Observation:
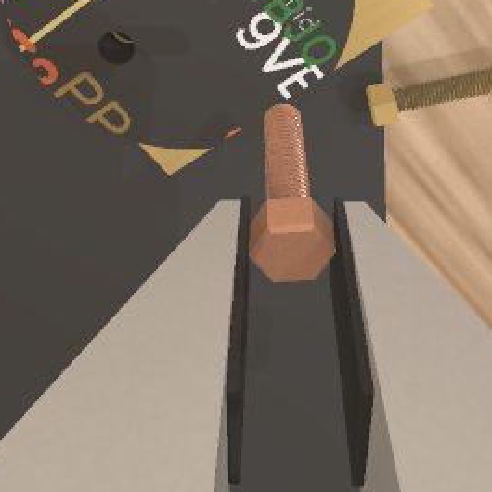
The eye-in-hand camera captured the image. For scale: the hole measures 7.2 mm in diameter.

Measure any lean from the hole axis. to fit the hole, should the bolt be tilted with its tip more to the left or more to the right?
right

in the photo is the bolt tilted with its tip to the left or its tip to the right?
left

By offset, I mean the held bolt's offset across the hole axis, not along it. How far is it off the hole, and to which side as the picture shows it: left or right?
31.3 mm to the right

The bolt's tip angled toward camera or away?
toward
